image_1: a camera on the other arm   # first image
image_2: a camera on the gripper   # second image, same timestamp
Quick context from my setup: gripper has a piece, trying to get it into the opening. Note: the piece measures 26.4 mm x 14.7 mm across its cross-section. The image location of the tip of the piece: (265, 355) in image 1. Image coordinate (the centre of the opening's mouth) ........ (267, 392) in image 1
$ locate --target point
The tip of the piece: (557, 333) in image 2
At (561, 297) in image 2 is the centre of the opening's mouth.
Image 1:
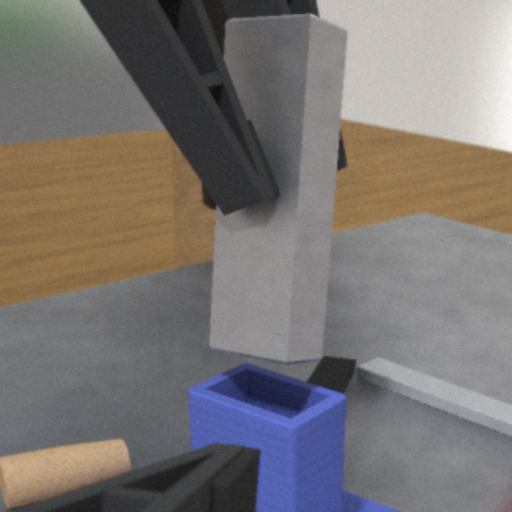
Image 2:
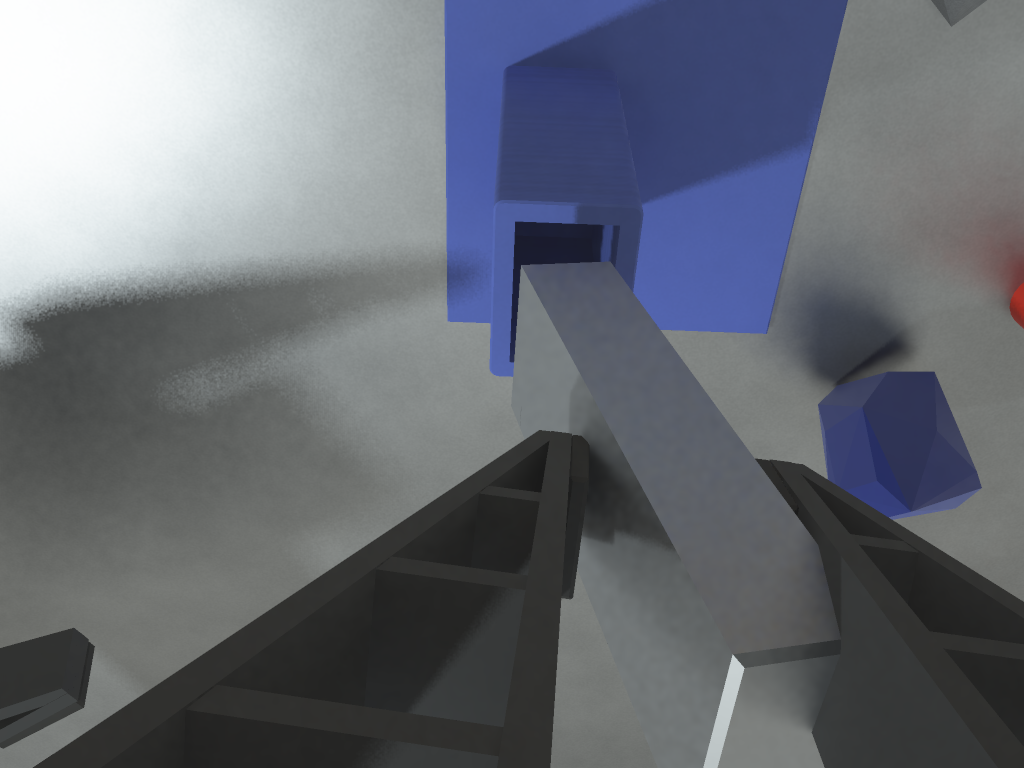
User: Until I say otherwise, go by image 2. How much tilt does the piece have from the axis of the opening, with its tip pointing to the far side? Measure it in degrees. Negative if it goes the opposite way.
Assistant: 5

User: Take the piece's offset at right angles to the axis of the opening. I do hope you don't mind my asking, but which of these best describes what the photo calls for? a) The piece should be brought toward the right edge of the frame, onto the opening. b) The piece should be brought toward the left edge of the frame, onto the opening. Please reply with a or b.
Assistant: a

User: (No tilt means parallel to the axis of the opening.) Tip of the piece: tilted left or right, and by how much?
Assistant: Left by 14°

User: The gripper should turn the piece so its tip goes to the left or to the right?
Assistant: So the tip goes to the right.

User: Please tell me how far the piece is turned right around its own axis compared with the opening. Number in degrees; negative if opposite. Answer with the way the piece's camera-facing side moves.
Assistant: 2
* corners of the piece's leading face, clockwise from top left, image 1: (213, 350), (246, 347), (316, 361), (285, 364)
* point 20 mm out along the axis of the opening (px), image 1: (267, 323)
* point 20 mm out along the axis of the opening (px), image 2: (564, 365)
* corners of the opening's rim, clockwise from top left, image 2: (515, 221), (620, 225), (603, 365), (509, 362)
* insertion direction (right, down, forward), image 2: [0.02, -0.61, 0.79]
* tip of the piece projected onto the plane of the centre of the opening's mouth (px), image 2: (556, 297)
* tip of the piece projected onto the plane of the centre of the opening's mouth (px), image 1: (265, 393)

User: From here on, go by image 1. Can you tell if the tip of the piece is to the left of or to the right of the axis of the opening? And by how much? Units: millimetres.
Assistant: 0.6 mm left

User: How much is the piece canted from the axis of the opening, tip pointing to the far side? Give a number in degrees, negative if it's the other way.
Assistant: -14

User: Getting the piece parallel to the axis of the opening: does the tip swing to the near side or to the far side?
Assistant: far side
